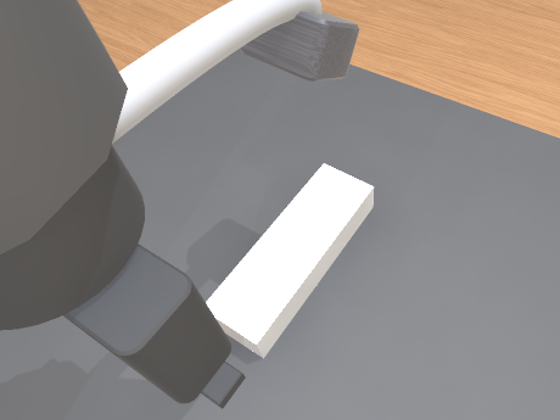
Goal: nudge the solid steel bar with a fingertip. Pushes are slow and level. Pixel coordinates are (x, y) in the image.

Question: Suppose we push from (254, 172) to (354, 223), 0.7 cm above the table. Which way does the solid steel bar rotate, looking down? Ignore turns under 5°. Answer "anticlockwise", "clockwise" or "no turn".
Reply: clockwise
